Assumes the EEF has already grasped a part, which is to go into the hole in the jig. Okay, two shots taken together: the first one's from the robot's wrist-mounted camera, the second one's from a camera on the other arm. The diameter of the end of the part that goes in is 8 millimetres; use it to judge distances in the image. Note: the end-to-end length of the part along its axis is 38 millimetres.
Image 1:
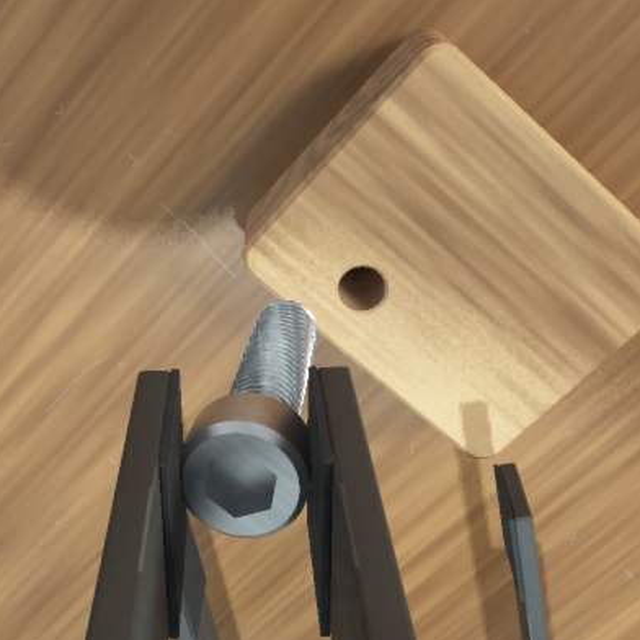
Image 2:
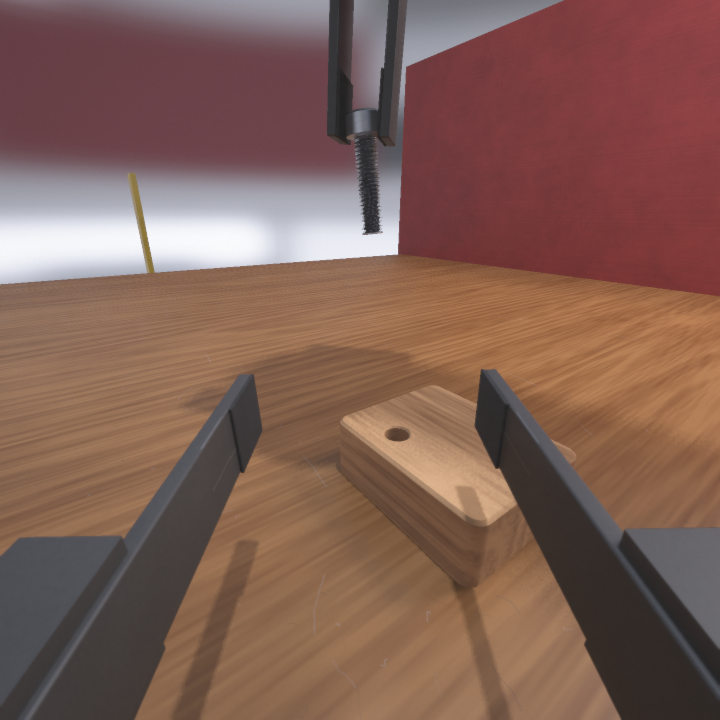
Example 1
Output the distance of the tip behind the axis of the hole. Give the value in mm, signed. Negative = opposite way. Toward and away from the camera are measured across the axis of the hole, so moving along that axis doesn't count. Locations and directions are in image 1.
-22.5
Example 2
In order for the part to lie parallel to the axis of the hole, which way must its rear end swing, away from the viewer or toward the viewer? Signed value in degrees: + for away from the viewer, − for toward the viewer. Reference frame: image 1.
1
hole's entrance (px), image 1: (361, 290)
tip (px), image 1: (287, 328)
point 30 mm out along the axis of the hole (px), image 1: (372, 352)
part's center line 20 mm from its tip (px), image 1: (266, 398)
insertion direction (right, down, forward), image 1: [0.06, -0.40, 0.92]
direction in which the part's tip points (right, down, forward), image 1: [0.17, -0.38, 0.91]
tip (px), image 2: (372, 234)
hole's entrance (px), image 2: (396, 433)
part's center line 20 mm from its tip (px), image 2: (367, 173)
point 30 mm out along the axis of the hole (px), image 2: (400, 358)
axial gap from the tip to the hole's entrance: 69.5 mm
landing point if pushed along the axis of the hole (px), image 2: (369, 403)
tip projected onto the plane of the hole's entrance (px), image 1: (288, 185)
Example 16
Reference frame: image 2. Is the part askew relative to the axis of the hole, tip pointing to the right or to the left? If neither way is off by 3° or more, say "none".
right
